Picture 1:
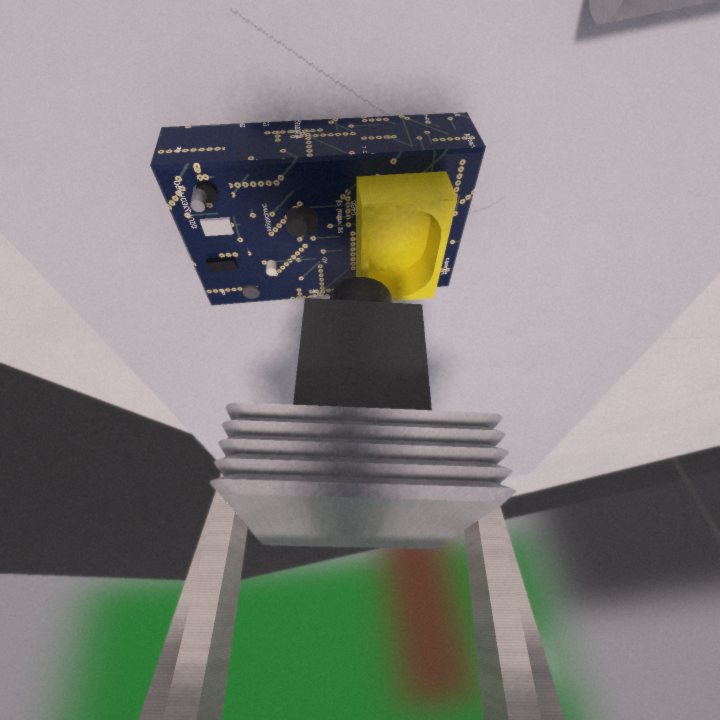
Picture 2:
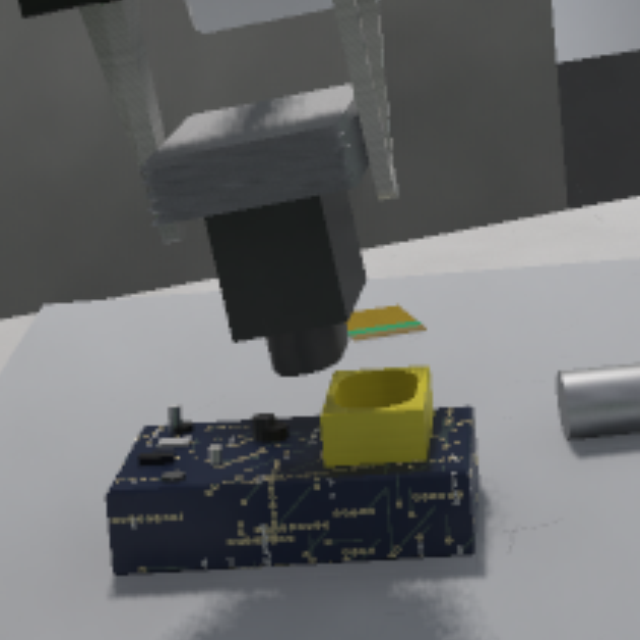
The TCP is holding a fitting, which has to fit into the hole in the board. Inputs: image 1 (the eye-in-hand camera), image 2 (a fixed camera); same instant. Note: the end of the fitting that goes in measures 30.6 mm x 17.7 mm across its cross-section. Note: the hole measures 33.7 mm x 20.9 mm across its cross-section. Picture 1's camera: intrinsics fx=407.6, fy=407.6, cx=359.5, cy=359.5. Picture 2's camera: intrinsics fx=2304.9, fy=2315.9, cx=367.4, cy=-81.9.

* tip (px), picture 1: (359, 311)
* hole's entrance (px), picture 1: (403, 258)
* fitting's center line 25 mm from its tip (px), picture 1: (358, 384)
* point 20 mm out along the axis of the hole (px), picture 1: (416, 308)
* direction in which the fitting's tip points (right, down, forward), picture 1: [0.01, -0.84, 0.54]
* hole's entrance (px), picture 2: (376, 389)
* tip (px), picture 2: (312, 356)
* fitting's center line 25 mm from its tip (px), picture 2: (290, 260)
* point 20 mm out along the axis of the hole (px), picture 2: (370, 311)
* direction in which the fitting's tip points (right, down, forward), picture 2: [0.21, 0.97, 0.09]
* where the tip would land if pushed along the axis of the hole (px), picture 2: (316, 402)
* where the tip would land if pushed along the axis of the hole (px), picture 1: (355, 283)
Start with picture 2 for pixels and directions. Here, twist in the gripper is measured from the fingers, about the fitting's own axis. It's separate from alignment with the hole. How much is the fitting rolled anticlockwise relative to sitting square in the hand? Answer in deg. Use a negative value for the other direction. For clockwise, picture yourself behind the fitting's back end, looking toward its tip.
-3
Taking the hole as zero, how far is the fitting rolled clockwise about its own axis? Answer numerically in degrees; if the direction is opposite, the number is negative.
3
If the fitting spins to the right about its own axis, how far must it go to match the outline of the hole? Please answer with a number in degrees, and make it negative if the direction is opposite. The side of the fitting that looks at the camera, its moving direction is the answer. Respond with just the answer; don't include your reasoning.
3
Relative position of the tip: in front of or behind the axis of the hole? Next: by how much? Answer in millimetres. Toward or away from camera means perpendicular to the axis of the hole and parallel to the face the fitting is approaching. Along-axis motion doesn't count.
7.1 mm in front
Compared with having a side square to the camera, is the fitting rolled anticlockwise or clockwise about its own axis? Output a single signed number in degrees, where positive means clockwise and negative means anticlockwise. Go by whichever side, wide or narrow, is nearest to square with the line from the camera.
12
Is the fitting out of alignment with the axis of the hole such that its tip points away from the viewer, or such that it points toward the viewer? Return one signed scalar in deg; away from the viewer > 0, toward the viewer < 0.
1
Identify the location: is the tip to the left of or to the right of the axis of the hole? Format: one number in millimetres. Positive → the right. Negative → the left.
-15.4
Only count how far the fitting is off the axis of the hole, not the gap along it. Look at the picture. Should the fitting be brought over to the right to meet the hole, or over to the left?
right
